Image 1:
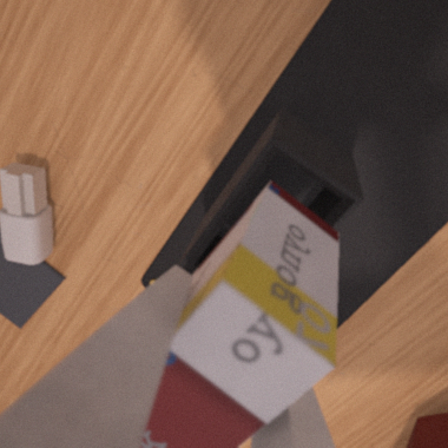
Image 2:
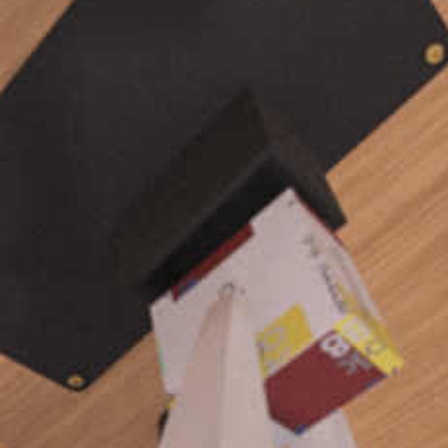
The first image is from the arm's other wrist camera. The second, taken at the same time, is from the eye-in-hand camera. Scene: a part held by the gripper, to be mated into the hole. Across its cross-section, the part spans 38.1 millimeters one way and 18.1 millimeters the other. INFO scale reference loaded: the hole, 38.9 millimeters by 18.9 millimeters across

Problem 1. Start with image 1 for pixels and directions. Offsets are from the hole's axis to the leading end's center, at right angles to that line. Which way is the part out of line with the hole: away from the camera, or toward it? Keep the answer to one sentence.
It is out of line away from the camera.
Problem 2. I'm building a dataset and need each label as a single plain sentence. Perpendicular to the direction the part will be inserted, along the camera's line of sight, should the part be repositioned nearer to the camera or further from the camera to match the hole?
It should be repositioned nearer to the camera.
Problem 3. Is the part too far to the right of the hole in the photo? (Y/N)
N
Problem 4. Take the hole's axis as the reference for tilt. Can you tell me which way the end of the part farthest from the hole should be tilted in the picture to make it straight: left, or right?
Right
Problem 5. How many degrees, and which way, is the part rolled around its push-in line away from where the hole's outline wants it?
2° clockwise.
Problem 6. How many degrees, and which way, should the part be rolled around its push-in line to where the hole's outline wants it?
2° counterclockwise.
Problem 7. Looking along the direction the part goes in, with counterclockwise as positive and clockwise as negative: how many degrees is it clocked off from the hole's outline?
-2°
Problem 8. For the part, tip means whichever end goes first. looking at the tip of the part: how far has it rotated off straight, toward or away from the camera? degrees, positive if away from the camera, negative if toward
+2°
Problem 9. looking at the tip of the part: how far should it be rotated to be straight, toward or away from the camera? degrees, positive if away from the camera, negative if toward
-2°
